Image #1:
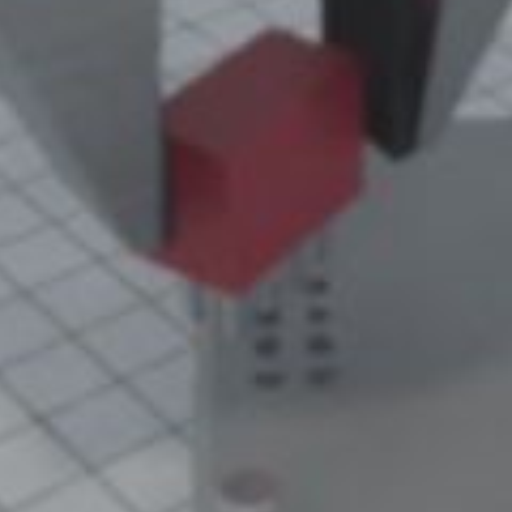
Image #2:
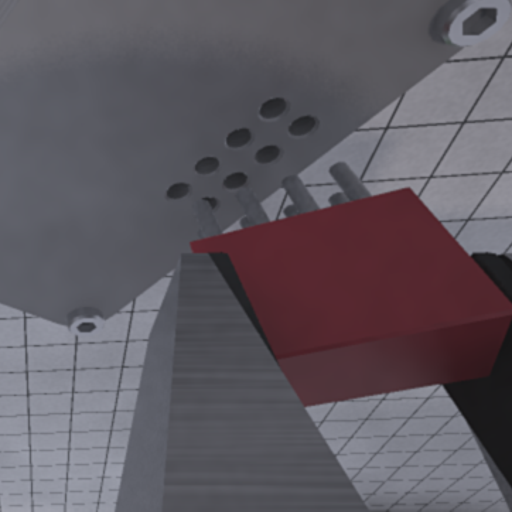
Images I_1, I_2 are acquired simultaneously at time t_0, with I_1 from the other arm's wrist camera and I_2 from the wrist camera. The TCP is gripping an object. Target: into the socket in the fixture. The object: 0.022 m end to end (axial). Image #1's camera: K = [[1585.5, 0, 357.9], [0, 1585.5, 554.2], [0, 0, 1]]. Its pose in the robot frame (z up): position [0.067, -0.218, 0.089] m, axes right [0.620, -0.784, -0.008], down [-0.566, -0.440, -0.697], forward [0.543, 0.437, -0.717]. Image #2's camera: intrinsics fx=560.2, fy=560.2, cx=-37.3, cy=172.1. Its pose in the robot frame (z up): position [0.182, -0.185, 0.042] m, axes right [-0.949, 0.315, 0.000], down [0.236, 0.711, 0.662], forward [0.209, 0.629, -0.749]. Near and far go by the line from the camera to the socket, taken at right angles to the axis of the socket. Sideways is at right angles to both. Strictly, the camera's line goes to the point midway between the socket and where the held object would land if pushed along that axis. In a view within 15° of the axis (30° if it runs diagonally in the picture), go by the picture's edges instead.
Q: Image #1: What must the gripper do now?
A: Roll the object 37.0° counterclockwise, as seen from its rear end. Shift the object 3.0 mm right. Then push it straight in.
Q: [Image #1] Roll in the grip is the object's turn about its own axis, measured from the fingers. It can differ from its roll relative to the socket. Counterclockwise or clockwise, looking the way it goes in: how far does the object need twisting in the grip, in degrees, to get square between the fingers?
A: clockwise, 22.8 degrees
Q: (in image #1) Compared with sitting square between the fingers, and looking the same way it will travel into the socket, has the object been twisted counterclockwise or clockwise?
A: counterclockwise
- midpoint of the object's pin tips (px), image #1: (261, 286)
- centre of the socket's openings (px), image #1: (293, 328)
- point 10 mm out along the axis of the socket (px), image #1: (289, 247)
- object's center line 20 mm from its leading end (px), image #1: (249, 107)
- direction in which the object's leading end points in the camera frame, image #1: [0.01, 0.70, 0.72]
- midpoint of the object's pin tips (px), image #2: (268, 201)
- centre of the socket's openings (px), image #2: (237, 161)
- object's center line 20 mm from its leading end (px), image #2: (355, 351)
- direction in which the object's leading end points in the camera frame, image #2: [0.00, -0.66, 0.75]
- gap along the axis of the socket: 5.2 mm
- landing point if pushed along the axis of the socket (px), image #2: (251, 173)
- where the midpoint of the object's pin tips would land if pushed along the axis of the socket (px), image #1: (263, 327)
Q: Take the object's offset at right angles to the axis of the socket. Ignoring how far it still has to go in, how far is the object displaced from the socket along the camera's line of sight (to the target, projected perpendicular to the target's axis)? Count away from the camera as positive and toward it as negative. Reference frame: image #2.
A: +3.0 mm
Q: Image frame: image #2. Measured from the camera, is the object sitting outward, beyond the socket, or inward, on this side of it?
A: Outward
